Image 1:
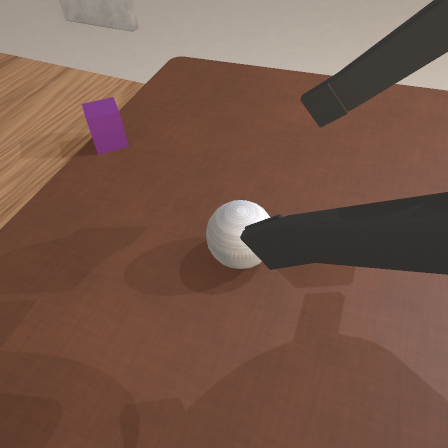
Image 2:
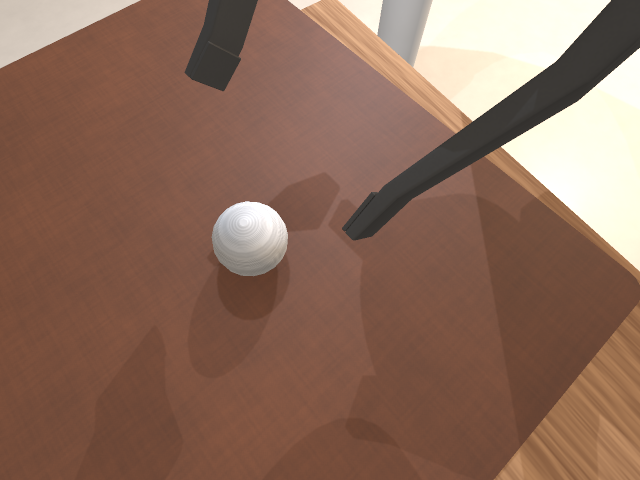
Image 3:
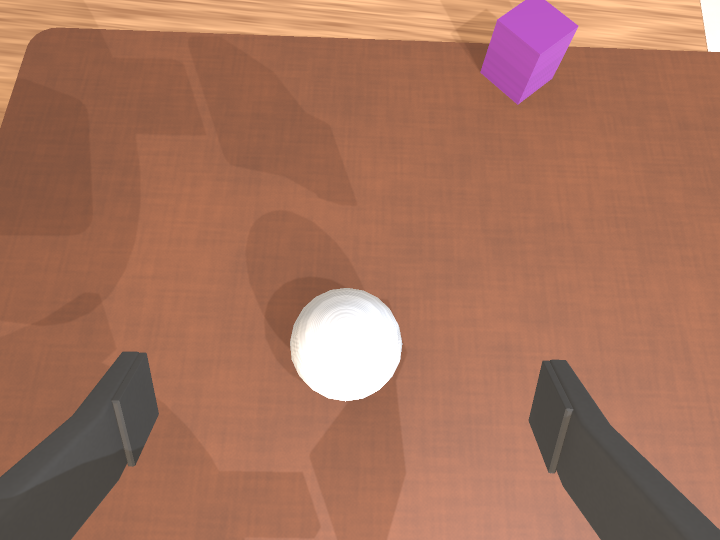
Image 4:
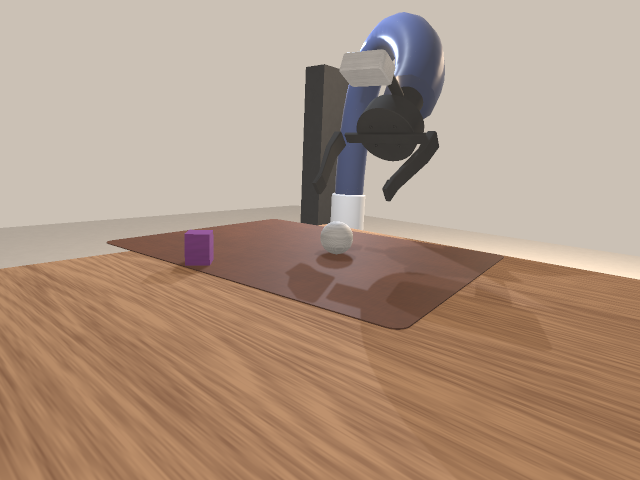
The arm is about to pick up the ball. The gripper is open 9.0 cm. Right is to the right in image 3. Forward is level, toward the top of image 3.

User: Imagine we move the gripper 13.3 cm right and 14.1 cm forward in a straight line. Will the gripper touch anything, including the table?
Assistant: No.
